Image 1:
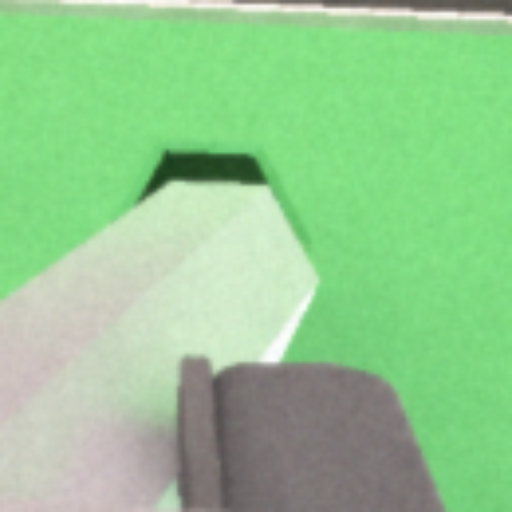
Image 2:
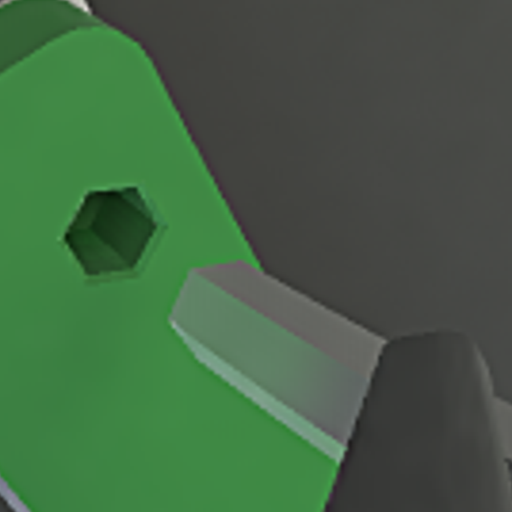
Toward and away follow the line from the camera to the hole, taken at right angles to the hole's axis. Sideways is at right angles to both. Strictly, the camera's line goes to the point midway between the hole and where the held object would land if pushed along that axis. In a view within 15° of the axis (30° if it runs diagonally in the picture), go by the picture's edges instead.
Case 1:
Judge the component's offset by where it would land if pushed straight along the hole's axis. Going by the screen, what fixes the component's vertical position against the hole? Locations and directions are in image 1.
Bring it lower
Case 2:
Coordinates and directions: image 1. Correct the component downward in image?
Yes
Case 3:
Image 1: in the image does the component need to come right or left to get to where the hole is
left
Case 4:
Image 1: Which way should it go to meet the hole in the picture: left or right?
Left
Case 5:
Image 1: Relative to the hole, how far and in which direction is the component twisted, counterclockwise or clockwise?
It's twisted 2° counterclockwise.
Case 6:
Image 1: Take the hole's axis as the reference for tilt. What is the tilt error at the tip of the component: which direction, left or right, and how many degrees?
Right, 10°
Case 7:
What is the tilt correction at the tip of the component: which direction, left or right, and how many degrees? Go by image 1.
Left, 10°
